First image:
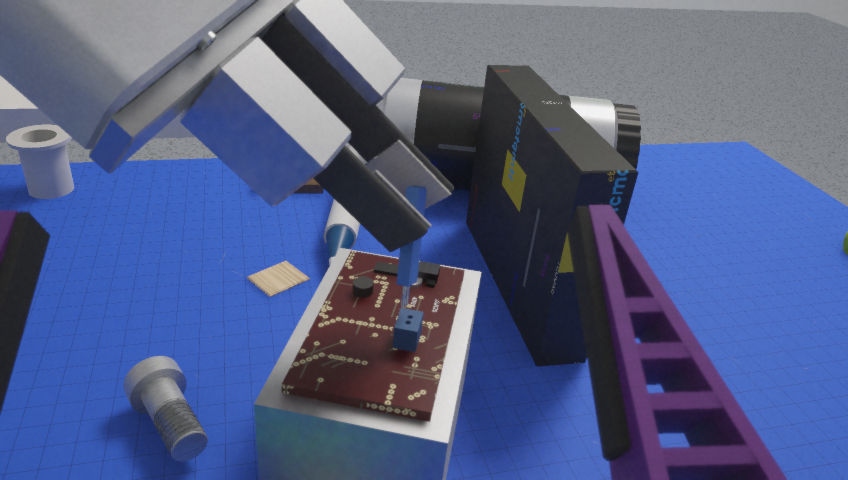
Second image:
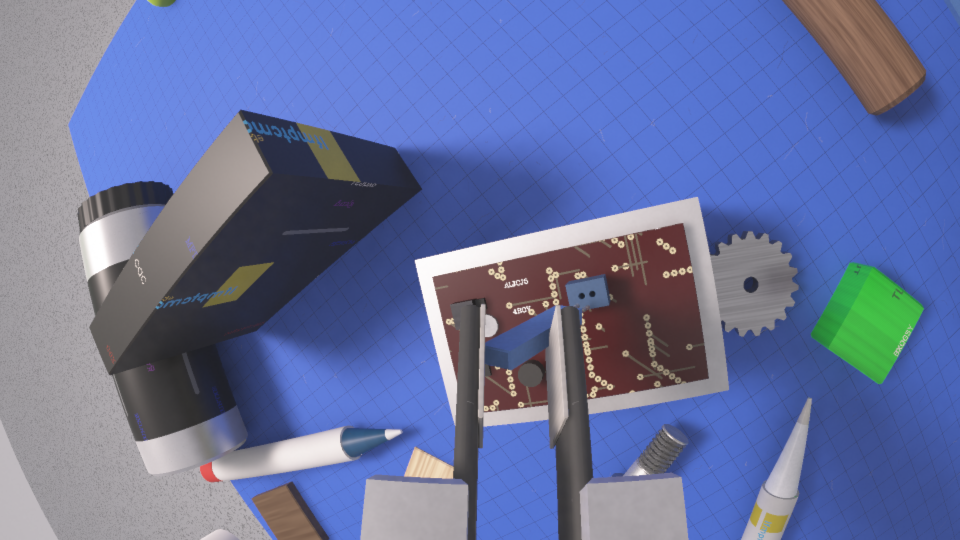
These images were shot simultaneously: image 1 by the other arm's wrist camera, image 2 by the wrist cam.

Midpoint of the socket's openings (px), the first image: (409, 319)
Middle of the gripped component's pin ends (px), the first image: (404, 306)
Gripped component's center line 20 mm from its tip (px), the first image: (411, 235)
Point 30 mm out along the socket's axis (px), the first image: (417, 227)
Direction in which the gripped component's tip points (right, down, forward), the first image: [-0.11, 0.98, 0.18]
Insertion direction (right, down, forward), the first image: [-0.08, 0.85, 0.53]
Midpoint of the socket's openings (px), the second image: (587, 295)
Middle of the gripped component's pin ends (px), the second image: (582, 306)
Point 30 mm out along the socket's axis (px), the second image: (571, 322)
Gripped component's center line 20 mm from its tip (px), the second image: (536, 334)
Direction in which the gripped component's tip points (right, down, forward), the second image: [0.61, -0.20, 0.76]
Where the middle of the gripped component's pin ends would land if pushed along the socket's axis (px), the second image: (584, 303)
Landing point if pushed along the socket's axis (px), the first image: (403, 316)

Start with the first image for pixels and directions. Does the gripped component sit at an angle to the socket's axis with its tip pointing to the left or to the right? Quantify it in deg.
1° left

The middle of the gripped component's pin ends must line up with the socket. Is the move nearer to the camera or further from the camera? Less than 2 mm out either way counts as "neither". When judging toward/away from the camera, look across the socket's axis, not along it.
neither

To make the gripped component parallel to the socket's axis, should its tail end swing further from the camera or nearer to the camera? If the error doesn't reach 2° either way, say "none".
Nearer

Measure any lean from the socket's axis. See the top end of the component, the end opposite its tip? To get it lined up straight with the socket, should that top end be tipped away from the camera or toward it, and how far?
Toward the camera, 22 degrees.

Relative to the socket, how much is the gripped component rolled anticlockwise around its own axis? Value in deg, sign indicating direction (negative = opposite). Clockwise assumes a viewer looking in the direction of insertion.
-13

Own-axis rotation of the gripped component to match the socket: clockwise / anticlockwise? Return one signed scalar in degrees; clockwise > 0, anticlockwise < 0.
-13

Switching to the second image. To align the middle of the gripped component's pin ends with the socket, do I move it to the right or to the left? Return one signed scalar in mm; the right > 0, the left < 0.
1

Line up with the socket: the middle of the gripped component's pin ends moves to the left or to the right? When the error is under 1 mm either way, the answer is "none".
none
